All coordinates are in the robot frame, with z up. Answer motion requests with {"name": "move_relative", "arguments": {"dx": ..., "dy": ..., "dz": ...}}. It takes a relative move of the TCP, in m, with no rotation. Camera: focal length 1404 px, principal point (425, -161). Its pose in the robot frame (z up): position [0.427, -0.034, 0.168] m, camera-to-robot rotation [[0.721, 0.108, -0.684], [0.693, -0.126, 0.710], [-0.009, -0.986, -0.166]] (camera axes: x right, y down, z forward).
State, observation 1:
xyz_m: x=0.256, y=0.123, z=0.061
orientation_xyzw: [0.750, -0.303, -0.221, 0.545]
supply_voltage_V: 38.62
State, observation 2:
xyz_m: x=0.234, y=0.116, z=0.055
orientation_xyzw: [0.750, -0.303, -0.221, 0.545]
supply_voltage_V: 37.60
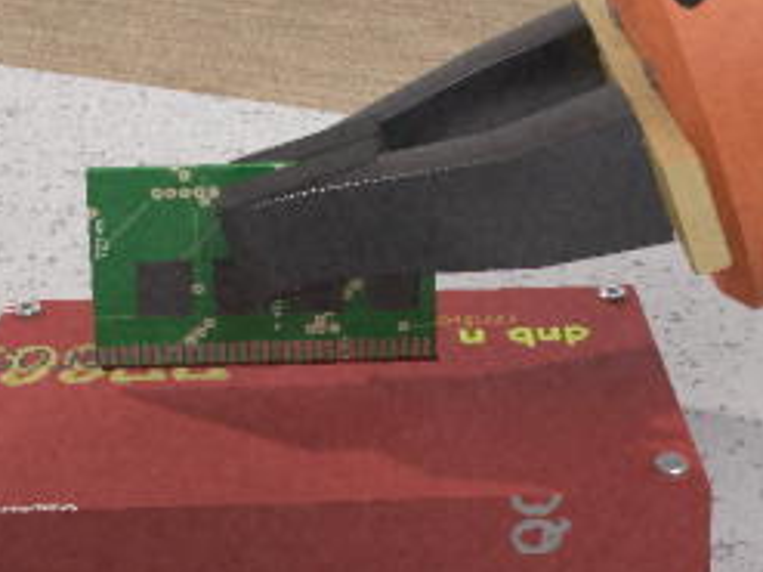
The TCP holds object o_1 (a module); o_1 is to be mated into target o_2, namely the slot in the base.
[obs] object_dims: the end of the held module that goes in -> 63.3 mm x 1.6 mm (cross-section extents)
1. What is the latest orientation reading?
[0.750, -0.303, -0.221, 0.545]
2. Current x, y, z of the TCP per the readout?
x=0.234, y=0.116, z=0.055
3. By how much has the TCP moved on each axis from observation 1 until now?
x=-0.022, y=-0.007, z=-0.006
